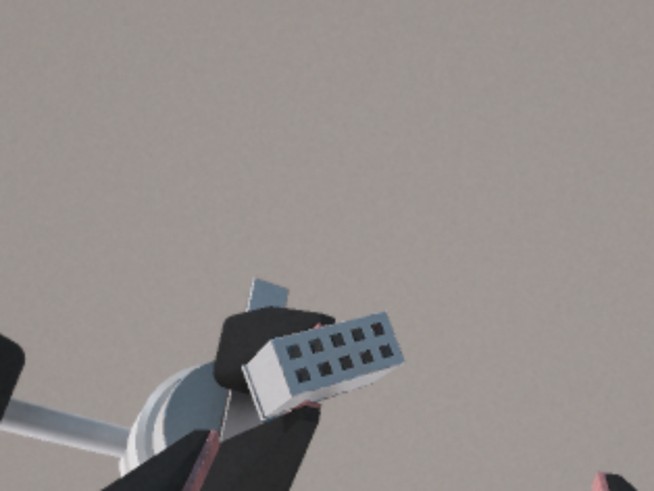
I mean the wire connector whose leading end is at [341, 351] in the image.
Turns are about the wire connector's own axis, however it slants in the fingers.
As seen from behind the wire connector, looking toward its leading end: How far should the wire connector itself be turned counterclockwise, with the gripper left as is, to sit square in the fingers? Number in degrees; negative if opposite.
31.1
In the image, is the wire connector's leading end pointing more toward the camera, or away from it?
Toward
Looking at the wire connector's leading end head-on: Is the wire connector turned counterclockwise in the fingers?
Yes
